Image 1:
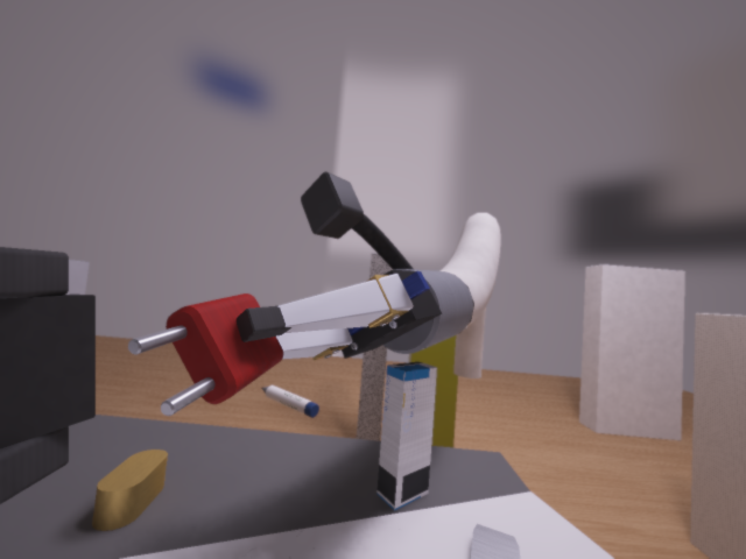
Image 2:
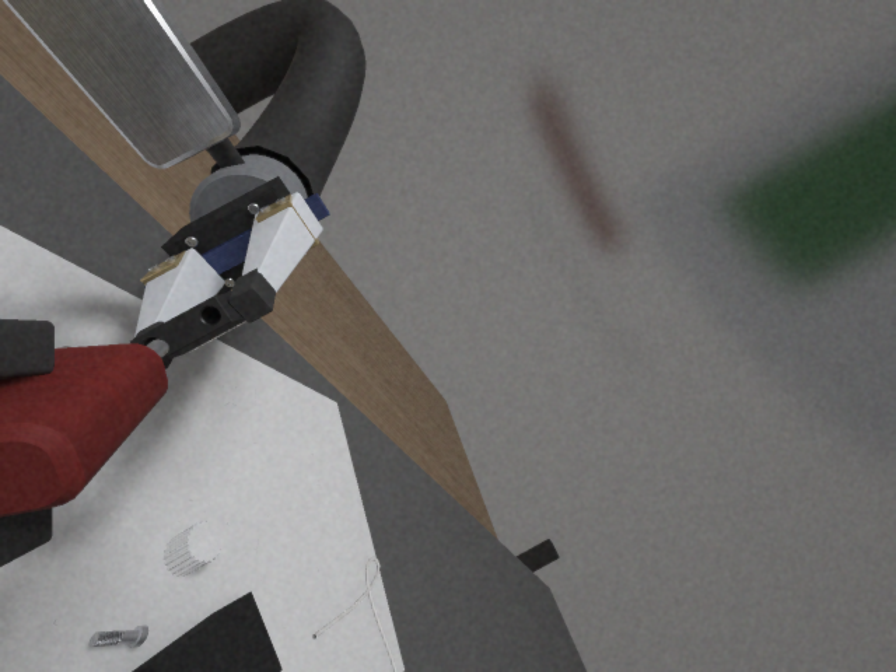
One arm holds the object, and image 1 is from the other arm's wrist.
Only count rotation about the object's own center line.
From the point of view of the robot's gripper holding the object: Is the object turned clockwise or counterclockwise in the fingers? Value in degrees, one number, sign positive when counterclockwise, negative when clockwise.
5
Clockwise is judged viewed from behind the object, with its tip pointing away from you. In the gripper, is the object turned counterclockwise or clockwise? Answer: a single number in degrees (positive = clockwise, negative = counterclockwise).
-5
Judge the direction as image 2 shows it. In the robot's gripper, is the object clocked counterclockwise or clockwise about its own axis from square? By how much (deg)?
5° counterclockwise
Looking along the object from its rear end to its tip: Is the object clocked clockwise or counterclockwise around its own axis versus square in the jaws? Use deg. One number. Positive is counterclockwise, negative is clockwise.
5
